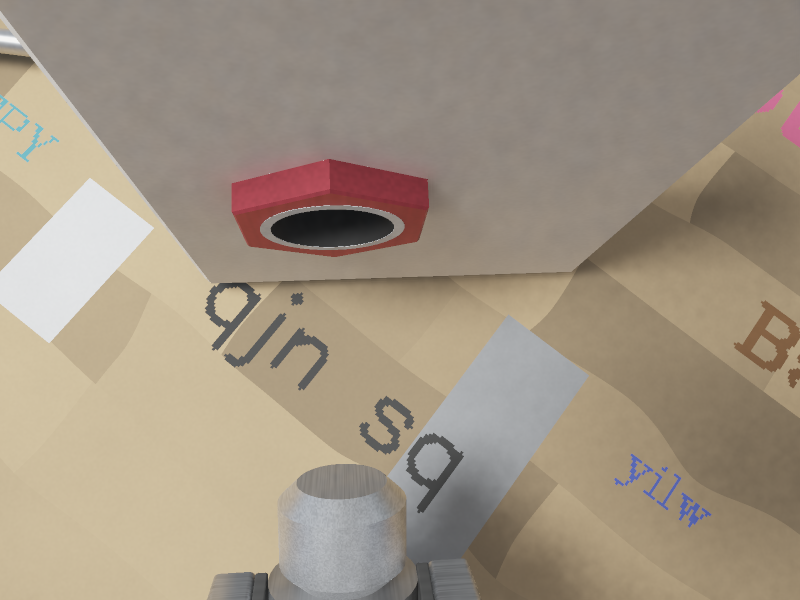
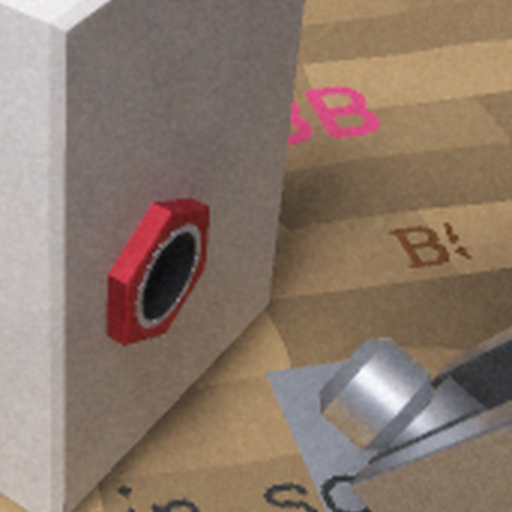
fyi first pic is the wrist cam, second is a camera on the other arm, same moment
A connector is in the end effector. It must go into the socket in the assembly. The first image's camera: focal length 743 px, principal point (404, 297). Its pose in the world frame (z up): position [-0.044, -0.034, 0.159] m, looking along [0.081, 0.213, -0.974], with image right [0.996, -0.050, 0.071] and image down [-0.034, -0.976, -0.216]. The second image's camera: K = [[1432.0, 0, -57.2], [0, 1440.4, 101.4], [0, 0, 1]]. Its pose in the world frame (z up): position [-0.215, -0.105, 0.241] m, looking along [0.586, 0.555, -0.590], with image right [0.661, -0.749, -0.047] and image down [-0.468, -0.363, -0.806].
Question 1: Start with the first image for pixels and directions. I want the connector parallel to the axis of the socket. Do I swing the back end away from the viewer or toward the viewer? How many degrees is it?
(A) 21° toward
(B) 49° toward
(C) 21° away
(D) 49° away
A
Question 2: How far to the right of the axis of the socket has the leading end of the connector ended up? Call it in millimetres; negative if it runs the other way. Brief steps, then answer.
Tip at (341, 480), socket at (332, 229)
Gap along the axis ≈ 35.9 mm
Pushed straight in, it lands at (333, 229)
Its miss has a component of 0.9 px to the right
Scale that way ≈ 6.84 px/mm
Offset = 0.9 / 6.84 = 0.1 mm
Final answer: +0.1
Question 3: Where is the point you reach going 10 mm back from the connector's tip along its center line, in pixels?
(343, 549)
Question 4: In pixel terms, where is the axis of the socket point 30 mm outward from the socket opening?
(339, 437)
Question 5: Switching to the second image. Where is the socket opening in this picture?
(169, 276)
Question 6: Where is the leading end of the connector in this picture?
(343, 365)
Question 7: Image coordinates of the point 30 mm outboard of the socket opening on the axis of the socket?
(312, 350)
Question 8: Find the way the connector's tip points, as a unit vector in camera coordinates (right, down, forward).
[-0.70, -0.64, 0.31]
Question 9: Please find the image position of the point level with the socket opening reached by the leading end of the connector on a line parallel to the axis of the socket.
(169, 275)
